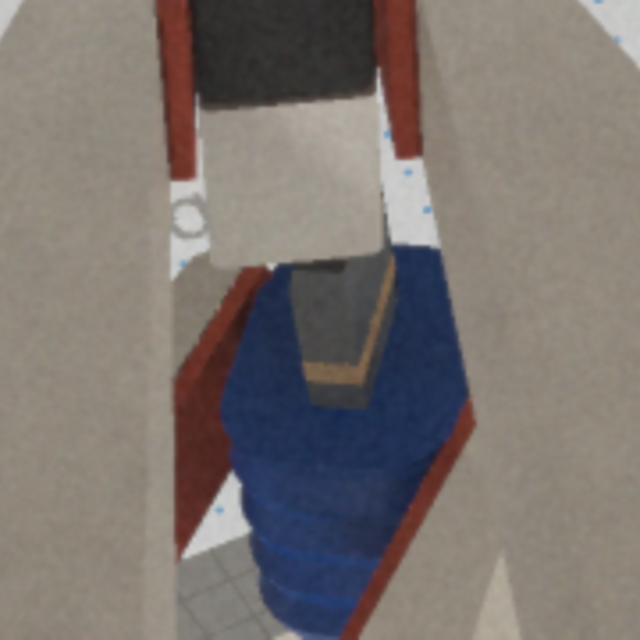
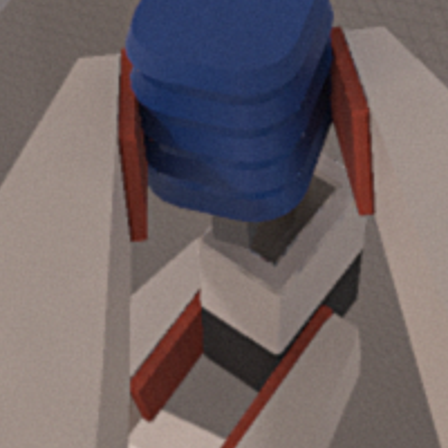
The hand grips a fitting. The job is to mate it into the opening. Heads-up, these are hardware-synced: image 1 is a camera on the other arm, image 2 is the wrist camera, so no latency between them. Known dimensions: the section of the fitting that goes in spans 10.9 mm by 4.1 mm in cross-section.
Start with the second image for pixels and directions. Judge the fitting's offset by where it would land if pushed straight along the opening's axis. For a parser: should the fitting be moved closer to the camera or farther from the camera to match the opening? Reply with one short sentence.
It should be moved farther from the camera.

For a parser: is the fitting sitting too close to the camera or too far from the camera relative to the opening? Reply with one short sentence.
It is too close to the camera.

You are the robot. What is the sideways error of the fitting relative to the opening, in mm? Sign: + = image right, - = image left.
-4.3 mm

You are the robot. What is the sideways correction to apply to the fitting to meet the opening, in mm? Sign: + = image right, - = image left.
+4.3 mm

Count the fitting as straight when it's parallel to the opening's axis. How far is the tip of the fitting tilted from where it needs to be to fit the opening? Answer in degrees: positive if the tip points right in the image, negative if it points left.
+3.0°

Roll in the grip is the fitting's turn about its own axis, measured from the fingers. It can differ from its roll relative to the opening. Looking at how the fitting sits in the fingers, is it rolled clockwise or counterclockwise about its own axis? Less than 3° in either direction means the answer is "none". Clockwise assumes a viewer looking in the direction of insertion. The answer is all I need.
Clockwise

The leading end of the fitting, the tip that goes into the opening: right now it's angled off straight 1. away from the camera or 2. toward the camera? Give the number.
2

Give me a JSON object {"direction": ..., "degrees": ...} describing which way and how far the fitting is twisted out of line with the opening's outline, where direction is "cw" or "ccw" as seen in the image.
{"direction": "ccw", "degrees": 18.5}

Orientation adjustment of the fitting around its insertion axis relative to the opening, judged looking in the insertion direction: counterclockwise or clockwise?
clockwise

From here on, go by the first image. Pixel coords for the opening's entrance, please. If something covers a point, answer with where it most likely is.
[289, 176]

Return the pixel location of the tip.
[334, 221]

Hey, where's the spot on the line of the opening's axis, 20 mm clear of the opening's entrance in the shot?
[302, 385]

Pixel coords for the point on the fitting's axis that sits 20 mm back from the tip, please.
[368, 418]

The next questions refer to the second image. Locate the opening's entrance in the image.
[285, 210]

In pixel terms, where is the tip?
[247, 211]

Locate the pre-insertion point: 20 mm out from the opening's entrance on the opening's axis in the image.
[289, 102]

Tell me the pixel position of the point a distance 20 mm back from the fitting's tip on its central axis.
[237, 89]

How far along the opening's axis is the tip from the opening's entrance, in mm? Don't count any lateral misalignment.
1.5 mm

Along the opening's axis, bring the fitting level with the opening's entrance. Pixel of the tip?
[247, 219]

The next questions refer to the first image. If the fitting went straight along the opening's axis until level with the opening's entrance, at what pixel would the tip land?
[333, 205]

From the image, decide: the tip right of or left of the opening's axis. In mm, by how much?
3.0 mm right

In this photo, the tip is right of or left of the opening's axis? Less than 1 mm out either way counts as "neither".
Right

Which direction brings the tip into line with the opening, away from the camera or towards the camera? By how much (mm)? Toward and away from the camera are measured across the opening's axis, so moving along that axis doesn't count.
3.4 mm away

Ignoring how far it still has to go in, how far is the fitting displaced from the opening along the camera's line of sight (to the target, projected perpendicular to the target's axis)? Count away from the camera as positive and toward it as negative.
-3.4 mm
